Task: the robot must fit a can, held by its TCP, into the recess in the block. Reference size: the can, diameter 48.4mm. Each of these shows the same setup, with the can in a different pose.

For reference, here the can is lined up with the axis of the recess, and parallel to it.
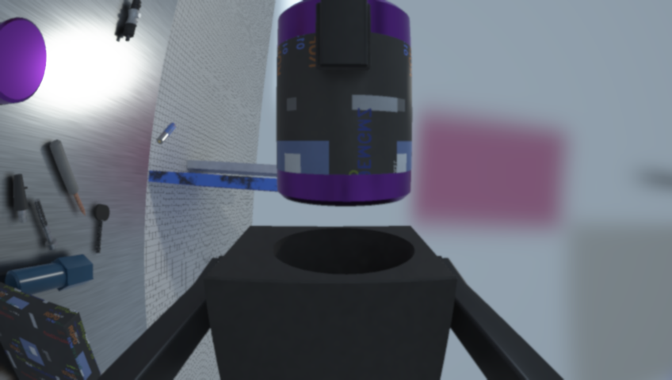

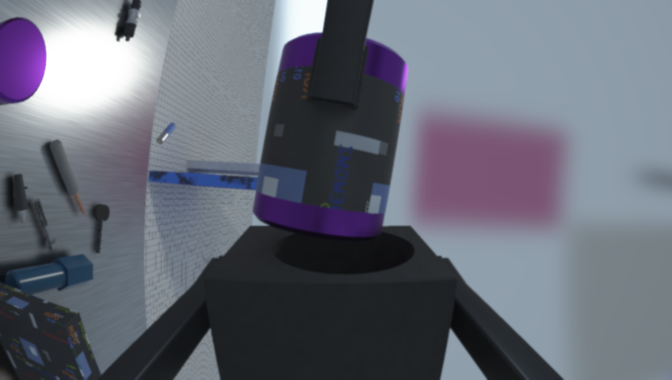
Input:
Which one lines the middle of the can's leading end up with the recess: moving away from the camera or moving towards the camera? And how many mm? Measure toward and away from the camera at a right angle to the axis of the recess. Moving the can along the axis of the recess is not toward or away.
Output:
Towards, 0.3 mm
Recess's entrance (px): (343, 246)
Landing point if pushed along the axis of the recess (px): (316, 246)

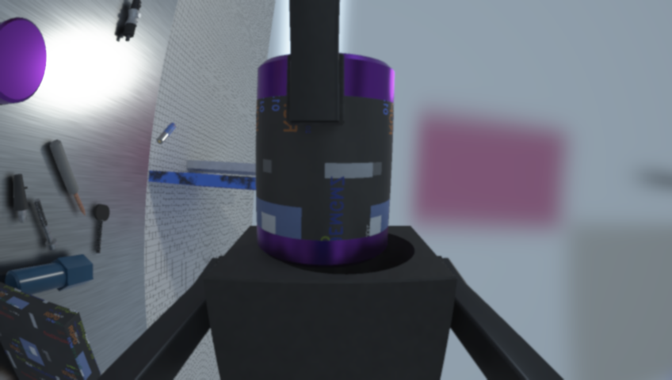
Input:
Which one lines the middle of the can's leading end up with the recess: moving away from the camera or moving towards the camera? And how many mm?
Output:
Away, 0.5 mm
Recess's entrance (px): (343, 246)
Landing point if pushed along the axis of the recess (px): (321, 247)

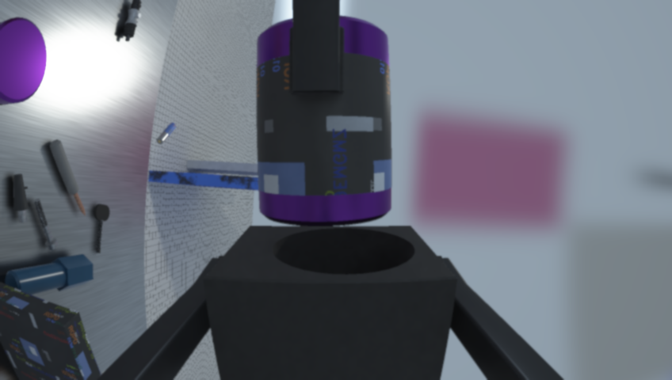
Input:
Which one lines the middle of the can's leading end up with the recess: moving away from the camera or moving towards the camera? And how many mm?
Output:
Towards, 0.1 mm
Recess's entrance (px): (343, 246)
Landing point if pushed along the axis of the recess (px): (325, 246)

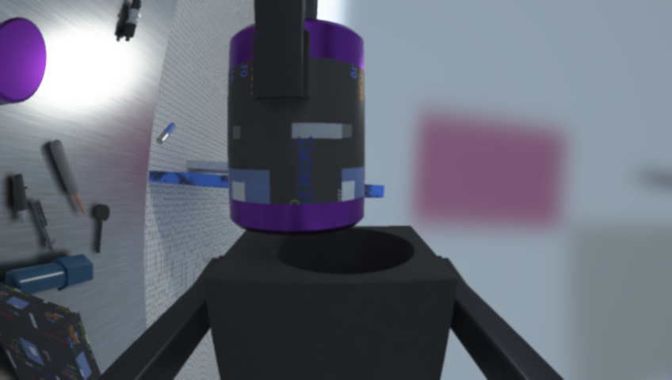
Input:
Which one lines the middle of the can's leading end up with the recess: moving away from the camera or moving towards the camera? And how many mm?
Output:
Away, 2.4 mm
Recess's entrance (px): (343, 246)
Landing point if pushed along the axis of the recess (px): (297, 248)

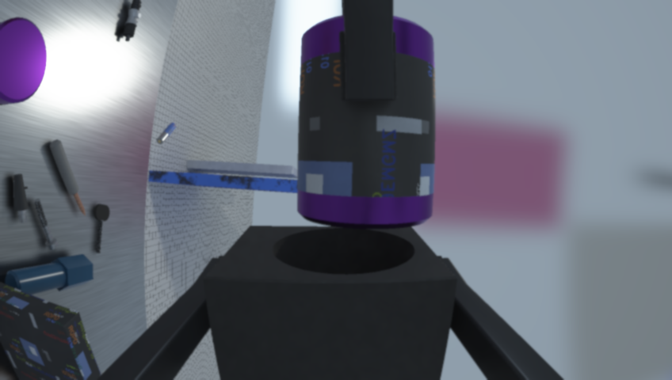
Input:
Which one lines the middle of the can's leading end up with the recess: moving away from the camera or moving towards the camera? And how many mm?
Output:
Away, 3.1 mm
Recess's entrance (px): (343, 246)
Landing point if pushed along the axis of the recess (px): (363, 249)

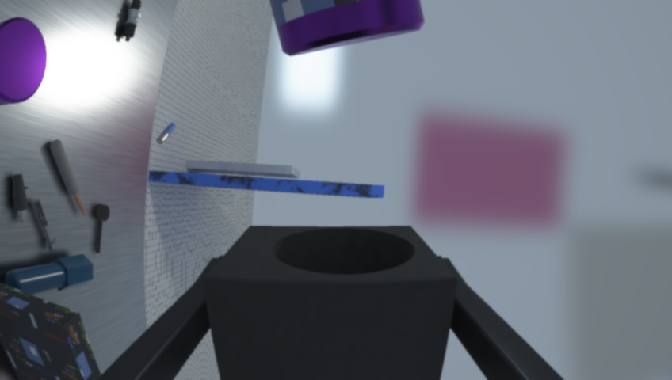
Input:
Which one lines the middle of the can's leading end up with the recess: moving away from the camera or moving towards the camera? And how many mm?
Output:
Away, 10.1 mm
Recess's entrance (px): (343, 246)
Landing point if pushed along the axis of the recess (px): (353, 255)

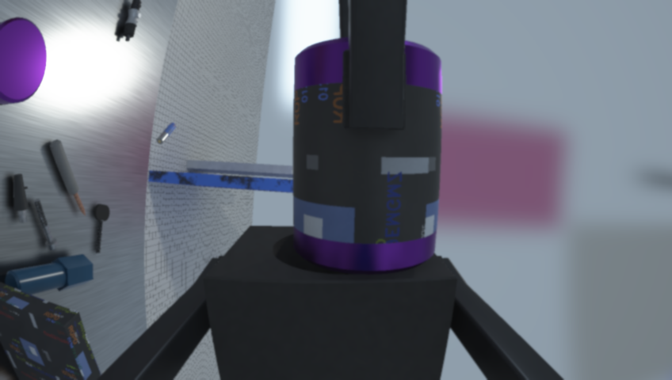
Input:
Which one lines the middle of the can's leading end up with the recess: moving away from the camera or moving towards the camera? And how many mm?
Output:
Away, 10.6 mm
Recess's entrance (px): (343, 246)
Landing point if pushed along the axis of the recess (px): (364, 256)
